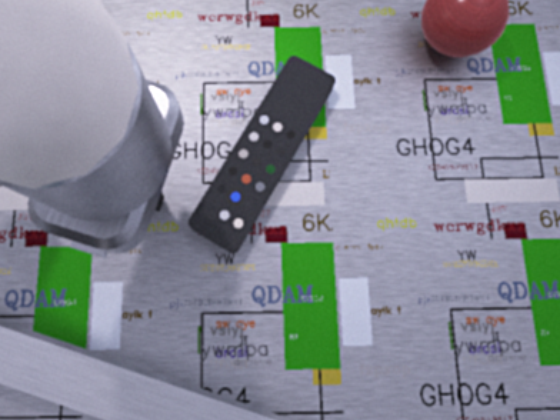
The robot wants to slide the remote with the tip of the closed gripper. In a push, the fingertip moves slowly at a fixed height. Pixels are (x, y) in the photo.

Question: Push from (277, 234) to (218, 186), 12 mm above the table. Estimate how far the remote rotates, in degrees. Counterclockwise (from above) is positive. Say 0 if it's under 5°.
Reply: -27
